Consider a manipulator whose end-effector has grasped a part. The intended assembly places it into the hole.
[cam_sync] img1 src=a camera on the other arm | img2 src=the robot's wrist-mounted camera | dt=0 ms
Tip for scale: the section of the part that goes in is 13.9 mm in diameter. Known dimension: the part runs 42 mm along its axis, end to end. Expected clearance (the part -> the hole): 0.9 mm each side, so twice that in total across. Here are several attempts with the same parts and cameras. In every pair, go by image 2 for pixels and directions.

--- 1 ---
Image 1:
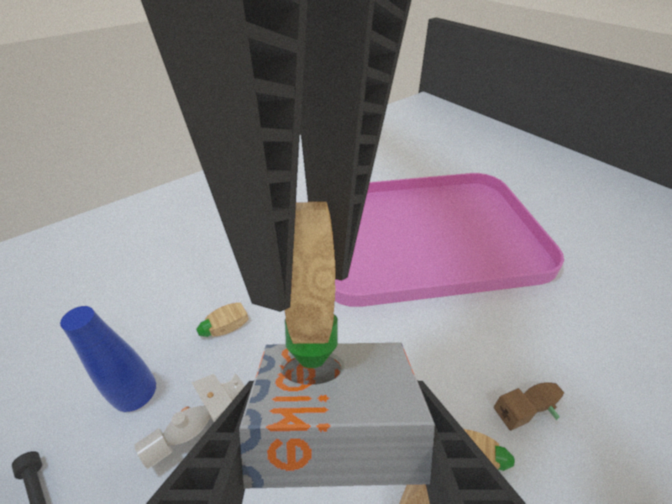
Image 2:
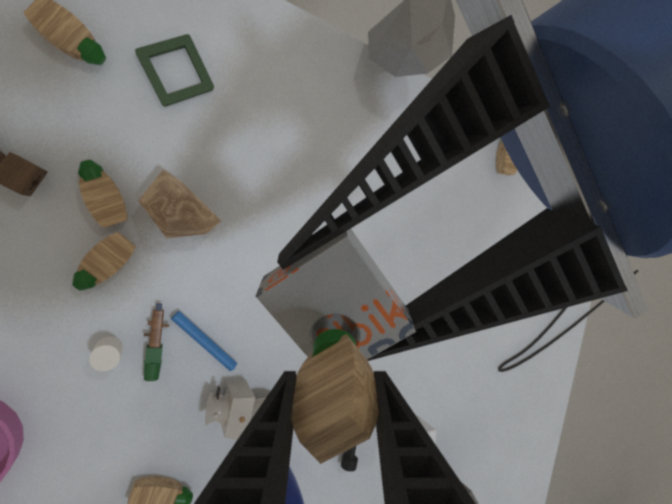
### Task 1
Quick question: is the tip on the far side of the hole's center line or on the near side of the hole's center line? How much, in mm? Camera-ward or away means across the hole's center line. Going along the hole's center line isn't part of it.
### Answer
0 mm
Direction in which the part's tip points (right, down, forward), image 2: [0.00, -0.36, 0.93]

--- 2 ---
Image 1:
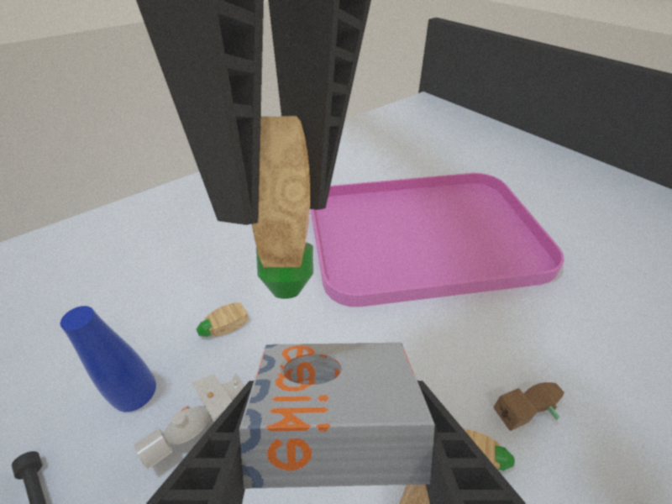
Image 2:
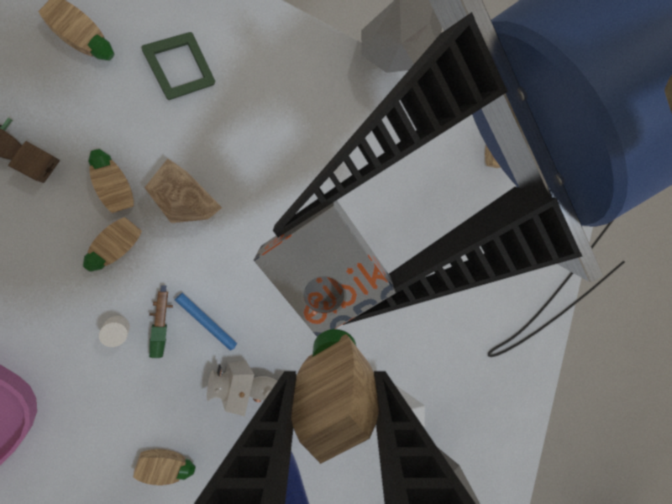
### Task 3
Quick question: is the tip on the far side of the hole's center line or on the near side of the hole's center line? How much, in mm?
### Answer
4 mm to the far side
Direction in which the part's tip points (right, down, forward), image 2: [0.00, -0.36, 0.93]

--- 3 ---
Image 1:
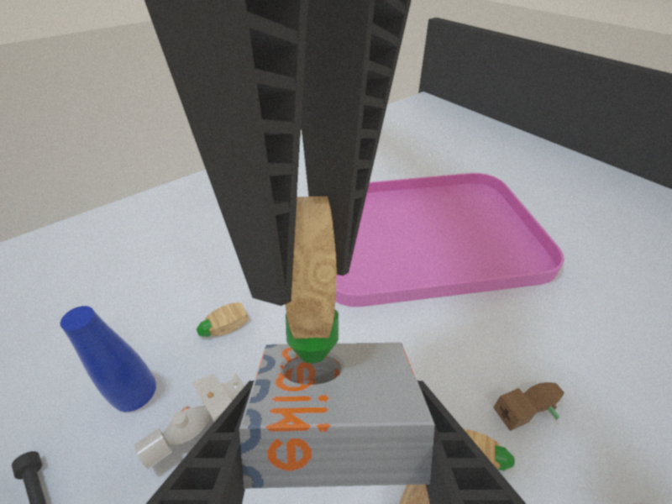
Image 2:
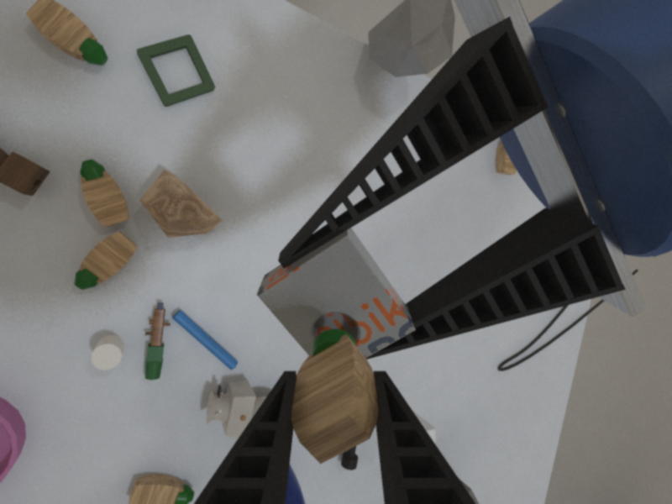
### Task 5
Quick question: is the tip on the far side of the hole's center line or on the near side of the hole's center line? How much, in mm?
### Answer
0 mm
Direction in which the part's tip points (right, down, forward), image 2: [0.00, -0.36, 0.93]
